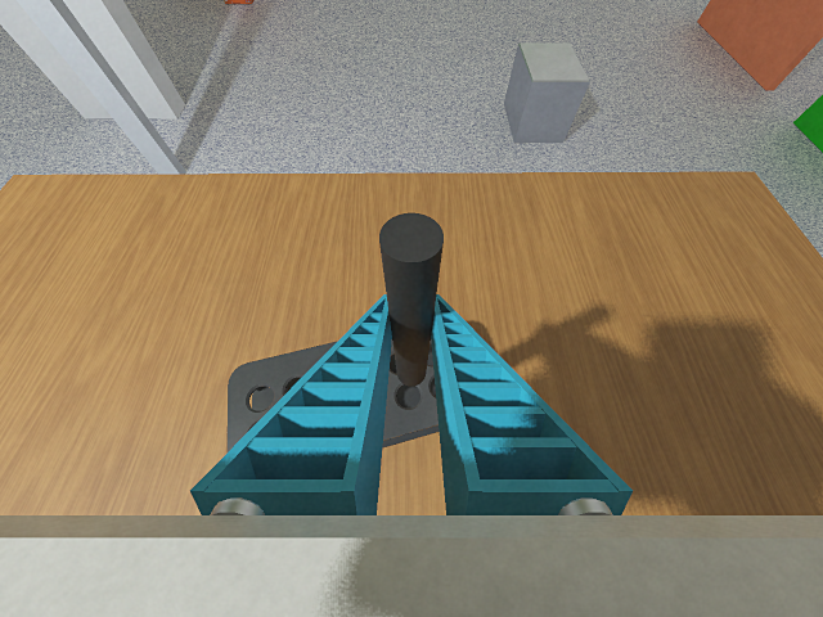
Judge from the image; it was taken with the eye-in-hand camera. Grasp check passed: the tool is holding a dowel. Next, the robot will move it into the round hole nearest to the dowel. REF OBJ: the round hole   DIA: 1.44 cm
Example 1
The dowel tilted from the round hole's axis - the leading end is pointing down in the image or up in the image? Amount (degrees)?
0.0°
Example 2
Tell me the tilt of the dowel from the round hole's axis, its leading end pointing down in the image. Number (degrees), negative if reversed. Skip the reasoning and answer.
0.0
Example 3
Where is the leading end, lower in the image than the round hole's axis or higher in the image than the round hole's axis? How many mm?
0 mm
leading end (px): (411, 371)
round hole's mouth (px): (408, 395)
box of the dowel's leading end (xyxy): [396, 358, 426, 386]
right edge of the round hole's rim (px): (420, 395)
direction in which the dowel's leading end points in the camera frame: [0.00, 0.48, 0.88]
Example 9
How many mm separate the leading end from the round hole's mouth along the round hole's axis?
Hard to tell from nearly end-on: about 35 to 55 mm. A side view would settle it.
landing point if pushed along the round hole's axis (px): (411, 395)
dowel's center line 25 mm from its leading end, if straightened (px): (411, 352)
